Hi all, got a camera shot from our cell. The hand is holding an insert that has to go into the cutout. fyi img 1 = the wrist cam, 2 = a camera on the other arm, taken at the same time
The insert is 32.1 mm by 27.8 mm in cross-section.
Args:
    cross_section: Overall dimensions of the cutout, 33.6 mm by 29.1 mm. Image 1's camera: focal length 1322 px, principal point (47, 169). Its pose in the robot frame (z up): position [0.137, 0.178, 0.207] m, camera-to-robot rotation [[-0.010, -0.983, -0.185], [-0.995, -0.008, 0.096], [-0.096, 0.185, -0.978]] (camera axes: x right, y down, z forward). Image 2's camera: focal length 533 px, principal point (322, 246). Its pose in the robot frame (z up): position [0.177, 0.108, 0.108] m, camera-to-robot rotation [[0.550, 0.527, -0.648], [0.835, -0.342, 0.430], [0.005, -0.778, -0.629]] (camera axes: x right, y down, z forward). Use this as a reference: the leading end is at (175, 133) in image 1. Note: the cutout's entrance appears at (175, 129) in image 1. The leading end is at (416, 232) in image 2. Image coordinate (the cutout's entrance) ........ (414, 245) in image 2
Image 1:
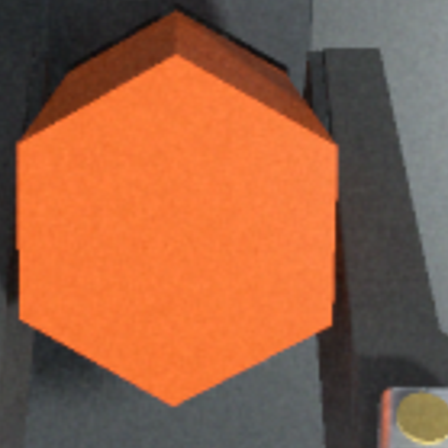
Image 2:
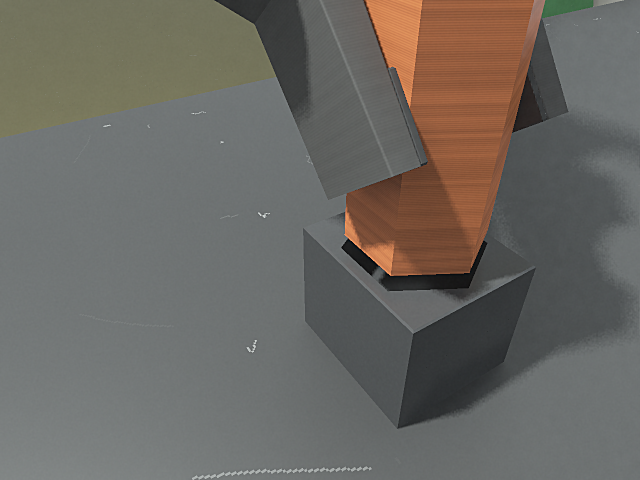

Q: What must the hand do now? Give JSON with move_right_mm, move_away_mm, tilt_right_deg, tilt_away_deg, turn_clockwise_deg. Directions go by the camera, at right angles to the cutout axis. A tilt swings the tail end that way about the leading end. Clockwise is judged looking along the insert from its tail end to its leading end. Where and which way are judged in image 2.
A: {"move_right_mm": 0.0, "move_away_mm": 0.0, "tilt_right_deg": 0, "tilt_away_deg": 0, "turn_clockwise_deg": 0}
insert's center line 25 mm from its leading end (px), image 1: (175, 168)
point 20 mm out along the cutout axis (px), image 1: (175, 155)
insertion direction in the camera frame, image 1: [0.10, -0.19, 0.98]
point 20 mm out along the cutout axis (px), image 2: (425, 168)
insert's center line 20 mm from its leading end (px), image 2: (428, 152)
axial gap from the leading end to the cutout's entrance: 0.4 cm
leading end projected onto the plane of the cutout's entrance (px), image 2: (414, 245)
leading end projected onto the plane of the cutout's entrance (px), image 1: (175, 129)
